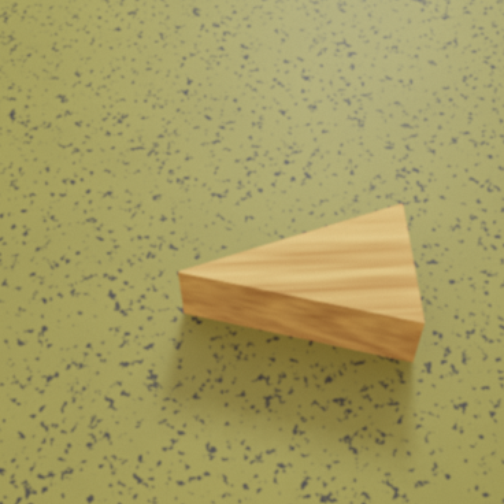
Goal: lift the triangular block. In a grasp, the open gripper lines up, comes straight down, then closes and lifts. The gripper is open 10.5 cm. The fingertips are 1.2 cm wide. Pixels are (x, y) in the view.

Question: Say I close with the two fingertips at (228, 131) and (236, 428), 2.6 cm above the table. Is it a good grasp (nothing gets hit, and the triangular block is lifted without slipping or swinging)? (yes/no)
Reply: no
